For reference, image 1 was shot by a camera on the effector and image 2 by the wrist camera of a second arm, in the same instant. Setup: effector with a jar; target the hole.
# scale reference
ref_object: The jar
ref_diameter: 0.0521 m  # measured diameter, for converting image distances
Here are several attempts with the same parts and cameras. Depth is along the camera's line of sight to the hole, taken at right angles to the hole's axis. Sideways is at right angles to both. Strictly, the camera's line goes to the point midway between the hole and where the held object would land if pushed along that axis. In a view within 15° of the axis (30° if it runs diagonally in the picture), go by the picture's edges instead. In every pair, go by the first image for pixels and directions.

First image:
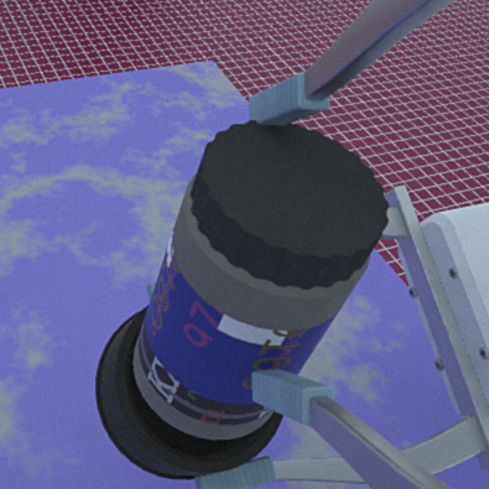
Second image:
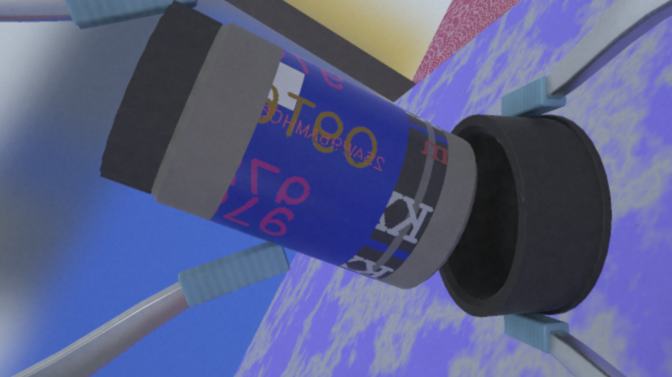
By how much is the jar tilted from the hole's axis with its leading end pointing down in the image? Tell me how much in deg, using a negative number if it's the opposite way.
20.8
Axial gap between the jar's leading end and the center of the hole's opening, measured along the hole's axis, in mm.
11.7 mm

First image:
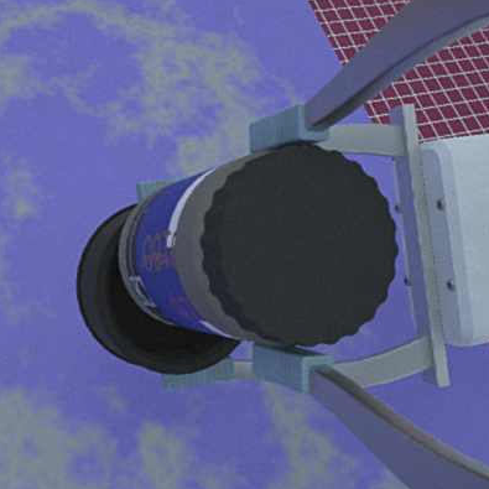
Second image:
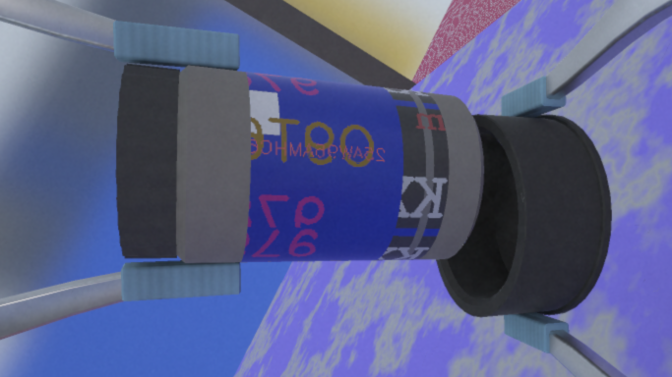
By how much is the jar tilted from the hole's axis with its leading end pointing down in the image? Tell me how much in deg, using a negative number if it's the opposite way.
1.7
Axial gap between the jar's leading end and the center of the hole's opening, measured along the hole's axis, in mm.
8.3 mm

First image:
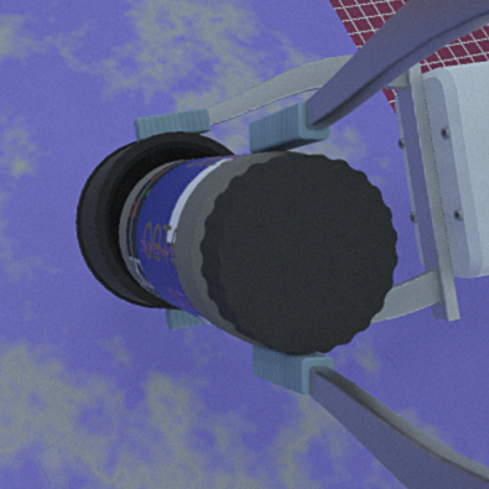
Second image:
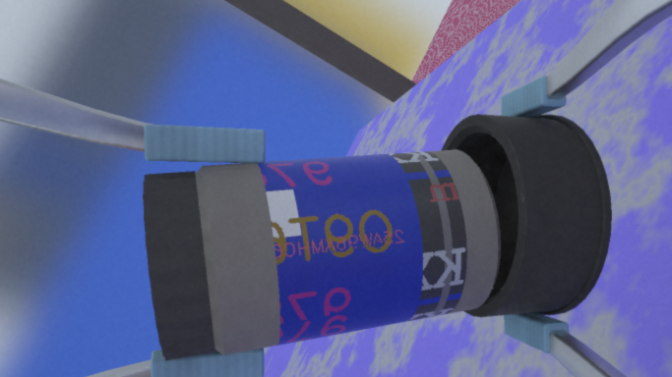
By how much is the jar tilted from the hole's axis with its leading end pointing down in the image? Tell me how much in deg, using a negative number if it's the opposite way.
-5.2
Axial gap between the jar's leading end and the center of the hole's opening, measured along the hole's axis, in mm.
2.3 mm

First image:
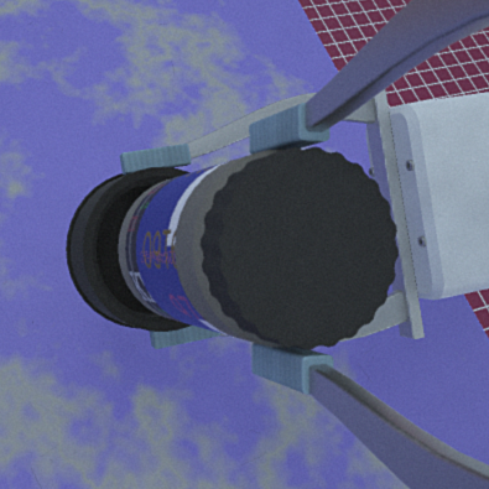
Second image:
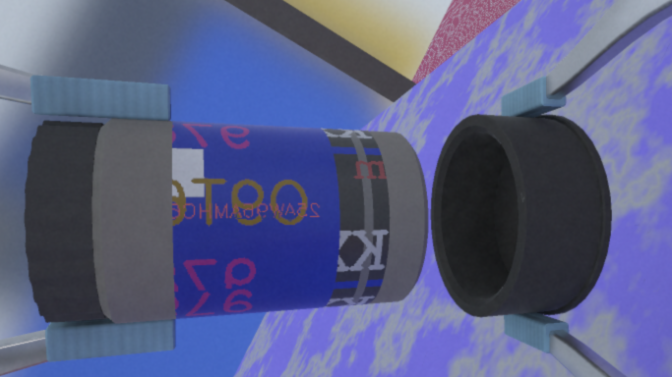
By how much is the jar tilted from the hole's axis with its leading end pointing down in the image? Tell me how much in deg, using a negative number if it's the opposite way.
0.0
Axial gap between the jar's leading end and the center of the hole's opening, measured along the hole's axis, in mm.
25.1 mm

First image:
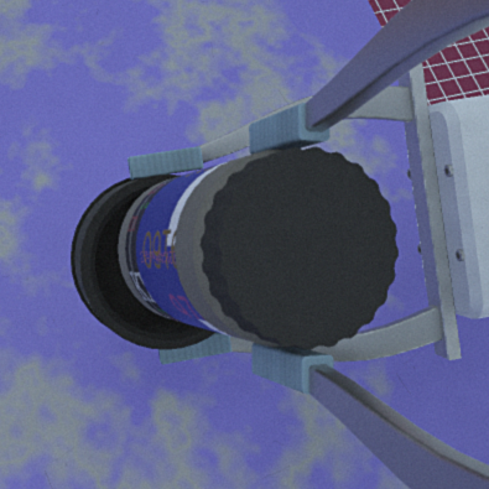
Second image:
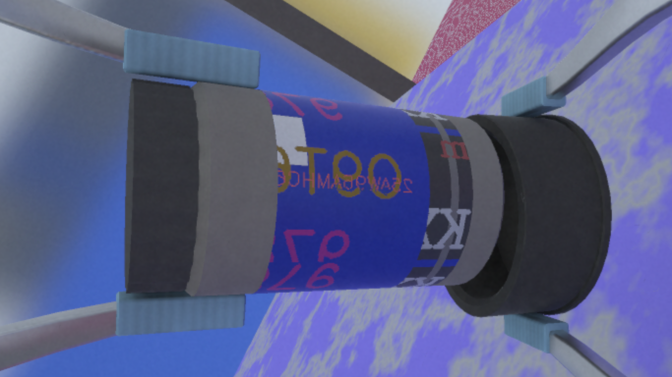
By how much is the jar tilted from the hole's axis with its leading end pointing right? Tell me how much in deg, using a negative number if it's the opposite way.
-6.4
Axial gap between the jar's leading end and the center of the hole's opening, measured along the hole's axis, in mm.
7.4 mm
